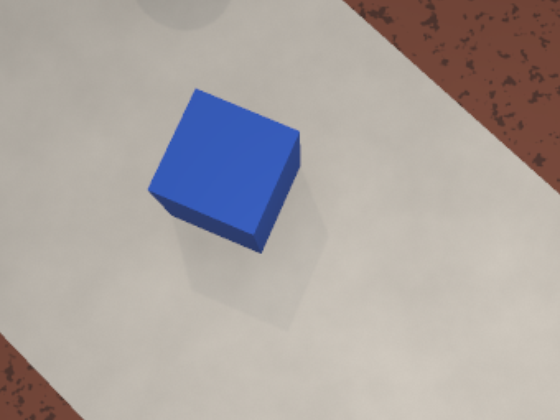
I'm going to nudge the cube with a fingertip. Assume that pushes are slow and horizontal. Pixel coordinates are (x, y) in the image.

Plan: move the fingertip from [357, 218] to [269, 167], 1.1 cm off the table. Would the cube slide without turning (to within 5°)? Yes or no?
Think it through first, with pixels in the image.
In the image, it goes mostly left.
The center of mass is at [230, 176]. Projected to the push's height, it's at [234, 185].
The push's line passes above the center of mass.
Pushing left, above the center of mass, turns it counterclockwise.
Answer: No
